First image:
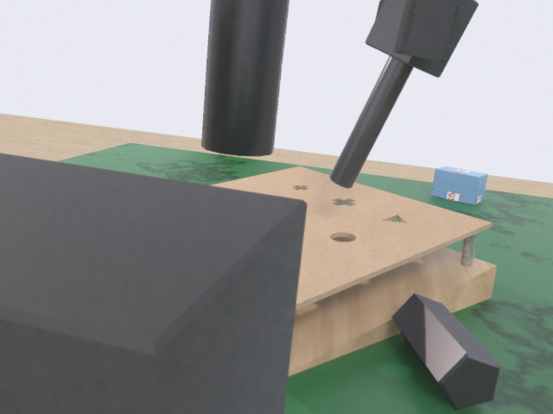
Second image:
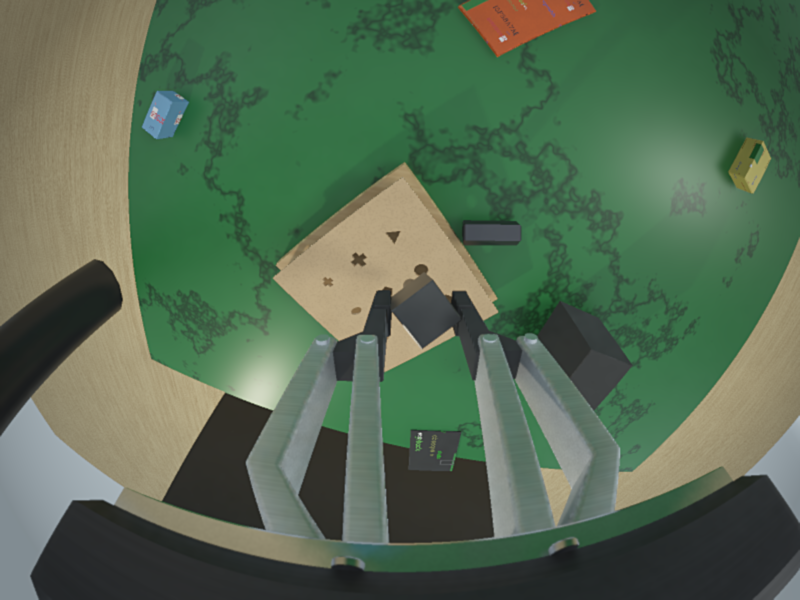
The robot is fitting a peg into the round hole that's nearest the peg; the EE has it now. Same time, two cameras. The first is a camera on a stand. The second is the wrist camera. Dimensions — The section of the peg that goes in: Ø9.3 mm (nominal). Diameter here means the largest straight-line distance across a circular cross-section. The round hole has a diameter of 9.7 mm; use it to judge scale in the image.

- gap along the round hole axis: 18.8 mm
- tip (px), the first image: (340, 182)
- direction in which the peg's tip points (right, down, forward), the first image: [-0.40, 0.85, 0.34]
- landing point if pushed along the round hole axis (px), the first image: (338, 229)
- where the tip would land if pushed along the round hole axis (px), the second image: (409, 271)
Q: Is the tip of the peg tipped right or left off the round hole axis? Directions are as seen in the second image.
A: left
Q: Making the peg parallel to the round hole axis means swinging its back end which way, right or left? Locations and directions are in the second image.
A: left
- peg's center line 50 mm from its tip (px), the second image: (419, 302)
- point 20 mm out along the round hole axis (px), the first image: (345, 185)
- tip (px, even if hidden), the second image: (410, 286)
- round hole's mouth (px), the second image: (421, 270)
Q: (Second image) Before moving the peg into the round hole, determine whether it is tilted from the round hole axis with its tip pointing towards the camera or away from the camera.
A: away
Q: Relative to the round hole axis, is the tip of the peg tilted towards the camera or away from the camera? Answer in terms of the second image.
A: away
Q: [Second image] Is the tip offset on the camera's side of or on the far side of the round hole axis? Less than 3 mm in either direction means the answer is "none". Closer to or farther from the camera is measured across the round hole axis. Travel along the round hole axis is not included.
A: none
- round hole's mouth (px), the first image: (343, 237)
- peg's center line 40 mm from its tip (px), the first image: (390, 83)
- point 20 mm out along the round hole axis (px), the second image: (422, 286)
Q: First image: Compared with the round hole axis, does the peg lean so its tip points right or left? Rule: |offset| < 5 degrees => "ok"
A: left
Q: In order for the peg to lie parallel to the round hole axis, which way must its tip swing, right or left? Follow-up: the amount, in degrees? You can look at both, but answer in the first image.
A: right, 23 degrees
